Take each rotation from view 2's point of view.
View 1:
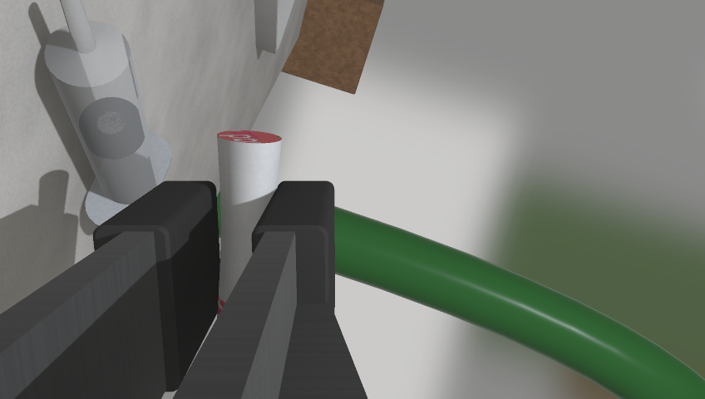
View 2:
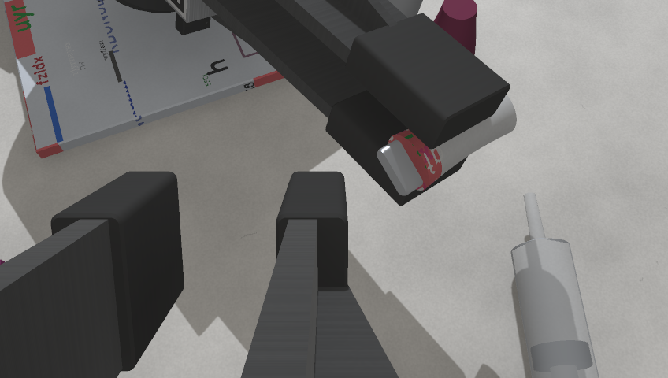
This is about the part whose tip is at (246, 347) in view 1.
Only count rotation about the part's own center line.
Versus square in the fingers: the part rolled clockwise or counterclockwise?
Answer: Clockwise
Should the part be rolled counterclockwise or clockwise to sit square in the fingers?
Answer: Counterclockwise
